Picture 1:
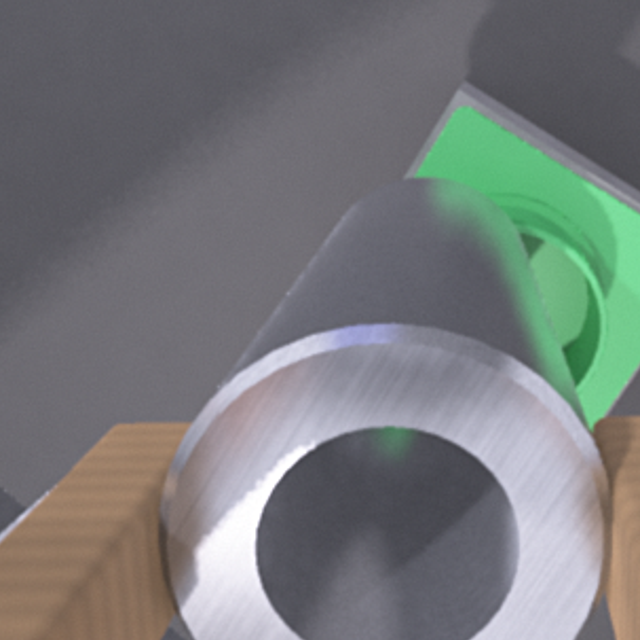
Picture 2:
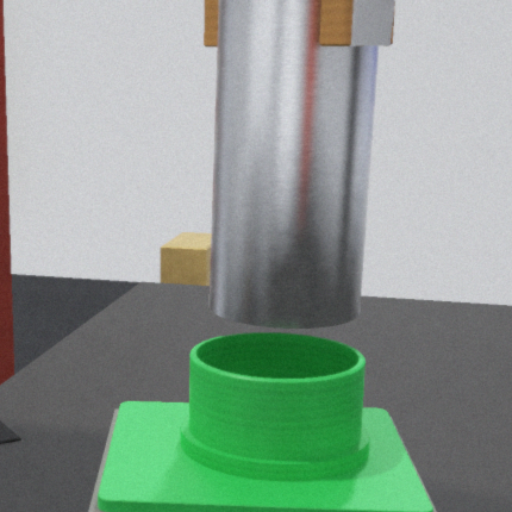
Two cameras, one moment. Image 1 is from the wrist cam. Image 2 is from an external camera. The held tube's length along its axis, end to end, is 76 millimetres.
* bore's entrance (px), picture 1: [502, 328]
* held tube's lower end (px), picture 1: [426, 278]
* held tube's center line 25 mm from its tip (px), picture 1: [419, 327]
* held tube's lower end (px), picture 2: [283, 307]
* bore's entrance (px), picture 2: [276, 354]
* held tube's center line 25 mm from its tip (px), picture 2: [288, 207]
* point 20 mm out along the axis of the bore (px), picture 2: [279, 269]
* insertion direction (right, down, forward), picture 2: [0.02, 0.97, 0.25]
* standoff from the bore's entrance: 6.7 mm
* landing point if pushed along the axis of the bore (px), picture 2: [282, 334]
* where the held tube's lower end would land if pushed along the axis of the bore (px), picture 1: [428, 268]

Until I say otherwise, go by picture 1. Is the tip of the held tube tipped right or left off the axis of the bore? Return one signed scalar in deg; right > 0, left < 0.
-1

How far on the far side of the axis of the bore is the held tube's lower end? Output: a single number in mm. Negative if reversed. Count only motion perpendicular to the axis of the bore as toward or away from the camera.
-10.9

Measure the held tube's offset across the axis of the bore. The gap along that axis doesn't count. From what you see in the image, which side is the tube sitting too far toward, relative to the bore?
The left

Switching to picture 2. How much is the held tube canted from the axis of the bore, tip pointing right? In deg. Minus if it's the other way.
-1

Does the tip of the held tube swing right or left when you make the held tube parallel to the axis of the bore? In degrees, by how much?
1° right
